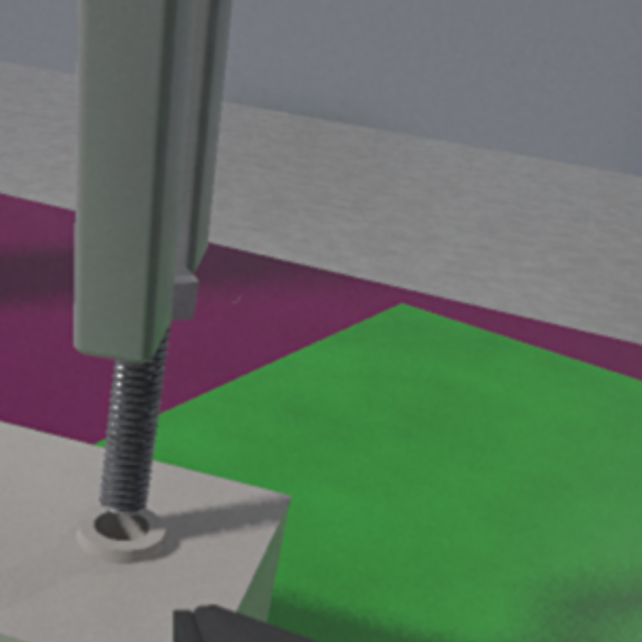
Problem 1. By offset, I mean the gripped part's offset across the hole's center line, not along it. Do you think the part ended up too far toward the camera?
No

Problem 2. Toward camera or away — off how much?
1 mm away from the camera.

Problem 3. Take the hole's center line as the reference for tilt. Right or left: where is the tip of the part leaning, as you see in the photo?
left

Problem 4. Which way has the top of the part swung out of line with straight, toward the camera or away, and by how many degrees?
Away from the camera, 7°

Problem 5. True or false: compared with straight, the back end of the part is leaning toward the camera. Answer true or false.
false
